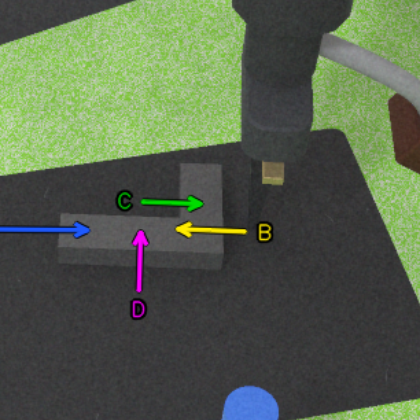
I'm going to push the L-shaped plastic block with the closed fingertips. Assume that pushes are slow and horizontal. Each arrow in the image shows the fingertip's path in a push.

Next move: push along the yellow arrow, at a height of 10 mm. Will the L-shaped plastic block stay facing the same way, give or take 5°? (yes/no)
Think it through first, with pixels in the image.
The push goes from (244, 231) to (178, 229).
In the image, it goes mostly left.
The center of mass is at (159, 228).
The push's line passes through the center of mass.
Pushing left, through the center of mass, slides it with almost no turn.
Answer: yes
